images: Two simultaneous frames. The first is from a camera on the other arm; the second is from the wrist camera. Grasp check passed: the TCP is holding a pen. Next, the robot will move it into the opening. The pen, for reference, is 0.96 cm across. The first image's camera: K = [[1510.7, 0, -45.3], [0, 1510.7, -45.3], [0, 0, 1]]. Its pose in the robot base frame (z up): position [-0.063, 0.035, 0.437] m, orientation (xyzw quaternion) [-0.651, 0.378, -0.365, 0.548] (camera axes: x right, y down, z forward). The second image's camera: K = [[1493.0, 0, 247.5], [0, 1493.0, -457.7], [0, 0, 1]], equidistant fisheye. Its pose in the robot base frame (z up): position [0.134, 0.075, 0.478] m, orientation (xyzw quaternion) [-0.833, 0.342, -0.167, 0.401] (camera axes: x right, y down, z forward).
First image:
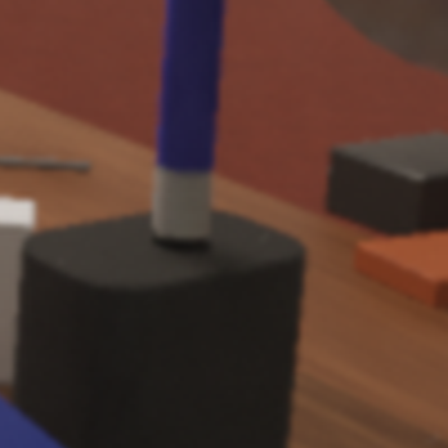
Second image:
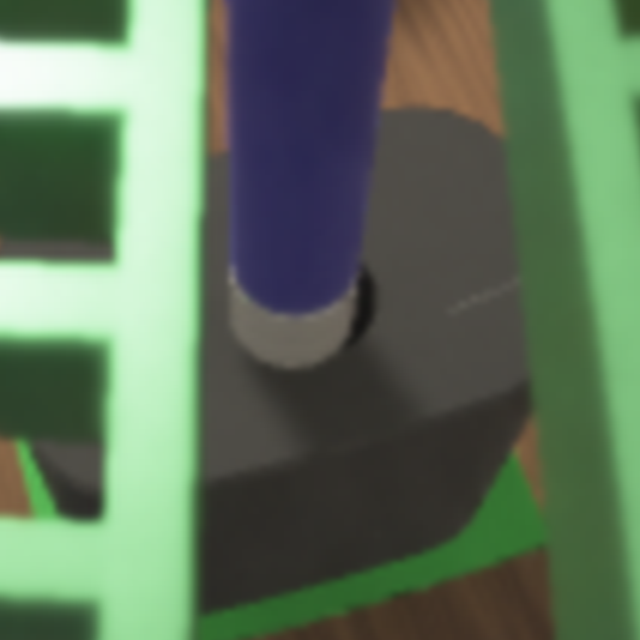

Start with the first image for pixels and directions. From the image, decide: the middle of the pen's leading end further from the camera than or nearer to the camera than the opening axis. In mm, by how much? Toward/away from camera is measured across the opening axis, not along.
3.5 mm nearer

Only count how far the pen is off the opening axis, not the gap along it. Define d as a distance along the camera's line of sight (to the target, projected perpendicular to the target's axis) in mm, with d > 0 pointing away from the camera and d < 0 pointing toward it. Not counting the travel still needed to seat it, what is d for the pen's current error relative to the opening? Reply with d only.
-3.5

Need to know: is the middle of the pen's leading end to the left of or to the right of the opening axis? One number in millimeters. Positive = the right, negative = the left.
-0.5
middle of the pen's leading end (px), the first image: [180, 234]
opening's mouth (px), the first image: [182, 242]
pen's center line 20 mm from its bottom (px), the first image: [188, 115]
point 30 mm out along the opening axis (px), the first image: [197, 66]
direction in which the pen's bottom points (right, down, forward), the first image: [-0.05, 0.99, 0.11]
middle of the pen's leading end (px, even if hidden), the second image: [291, 318]
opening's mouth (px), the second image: [315, 298]
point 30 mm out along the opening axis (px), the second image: [334, 129]
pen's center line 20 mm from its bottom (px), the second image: [297, 209]
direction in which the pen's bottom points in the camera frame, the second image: [0.00, 0.80, 0.60]
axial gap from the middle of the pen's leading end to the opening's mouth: 2.5 mm
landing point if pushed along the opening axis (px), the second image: [290, 329]
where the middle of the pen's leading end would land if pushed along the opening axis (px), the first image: [178, 249]

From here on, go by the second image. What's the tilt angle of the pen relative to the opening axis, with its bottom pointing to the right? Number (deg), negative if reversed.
0

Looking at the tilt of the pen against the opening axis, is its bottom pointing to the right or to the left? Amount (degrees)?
0°

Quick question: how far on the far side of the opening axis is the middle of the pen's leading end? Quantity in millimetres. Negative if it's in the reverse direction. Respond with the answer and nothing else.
-3.0

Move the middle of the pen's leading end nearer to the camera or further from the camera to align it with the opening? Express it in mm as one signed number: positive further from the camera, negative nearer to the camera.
+3.0
